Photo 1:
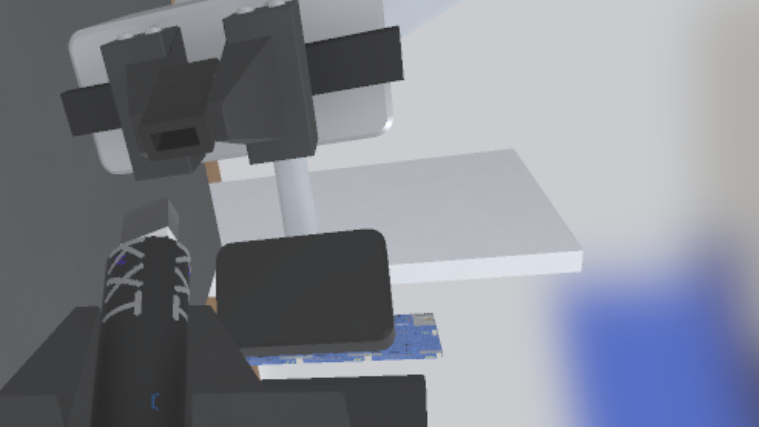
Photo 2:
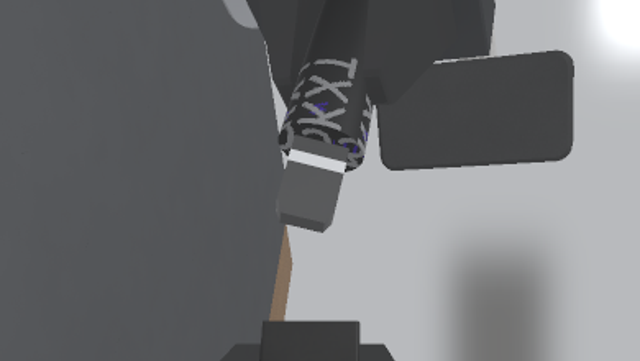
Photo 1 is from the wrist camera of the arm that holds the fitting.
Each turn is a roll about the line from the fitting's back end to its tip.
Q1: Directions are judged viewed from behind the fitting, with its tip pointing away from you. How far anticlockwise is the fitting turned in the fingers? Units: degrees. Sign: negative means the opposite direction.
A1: +26
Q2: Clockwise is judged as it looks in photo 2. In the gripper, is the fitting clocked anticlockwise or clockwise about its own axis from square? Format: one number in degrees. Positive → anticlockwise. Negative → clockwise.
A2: -26
